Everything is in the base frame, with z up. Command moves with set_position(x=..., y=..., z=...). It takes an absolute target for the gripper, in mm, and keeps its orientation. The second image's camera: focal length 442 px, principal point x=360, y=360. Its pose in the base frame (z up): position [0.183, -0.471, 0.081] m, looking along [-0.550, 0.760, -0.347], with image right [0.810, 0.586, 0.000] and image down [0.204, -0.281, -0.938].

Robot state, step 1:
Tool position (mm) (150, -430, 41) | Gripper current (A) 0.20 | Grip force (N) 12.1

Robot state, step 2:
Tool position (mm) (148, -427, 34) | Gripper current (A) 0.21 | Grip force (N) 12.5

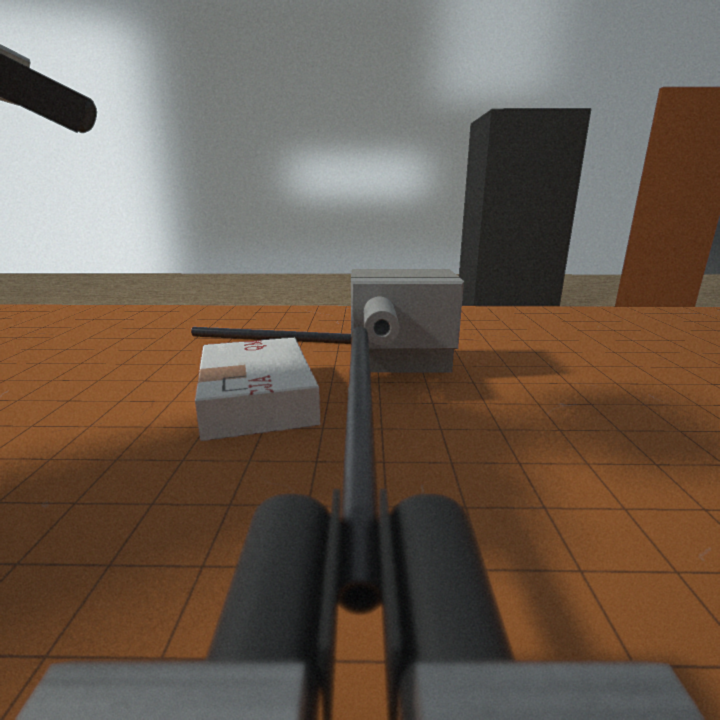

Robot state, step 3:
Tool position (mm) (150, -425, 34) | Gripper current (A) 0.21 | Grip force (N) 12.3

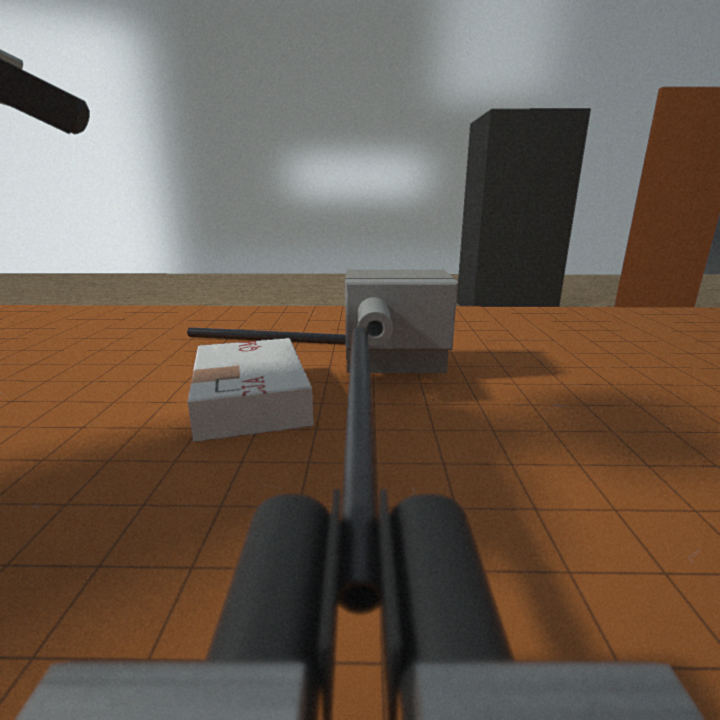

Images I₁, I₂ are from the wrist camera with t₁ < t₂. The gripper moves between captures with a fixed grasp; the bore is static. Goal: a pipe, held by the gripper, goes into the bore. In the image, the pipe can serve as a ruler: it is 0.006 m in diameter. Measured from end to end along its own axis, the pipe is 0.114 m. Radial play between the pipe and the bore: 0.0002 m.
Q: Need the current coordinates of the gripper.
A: (150, -425, 34)
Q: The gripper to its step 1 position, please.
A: set_position(x=150, y=-430, z=41)
